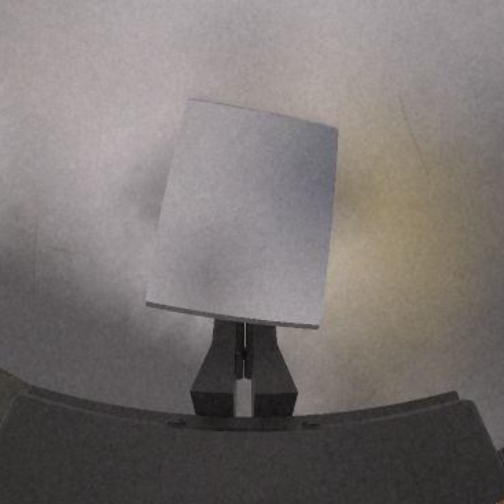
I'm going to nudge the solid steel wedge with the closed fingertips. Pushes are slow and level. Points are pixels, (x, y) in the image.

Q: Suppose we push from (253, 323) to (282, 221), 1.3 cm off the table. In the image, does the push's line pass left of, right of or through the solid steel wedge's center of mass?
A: Right of it

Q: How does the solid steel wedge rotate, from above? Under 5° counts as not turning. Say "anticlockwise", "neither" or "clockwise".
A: anticlockwise
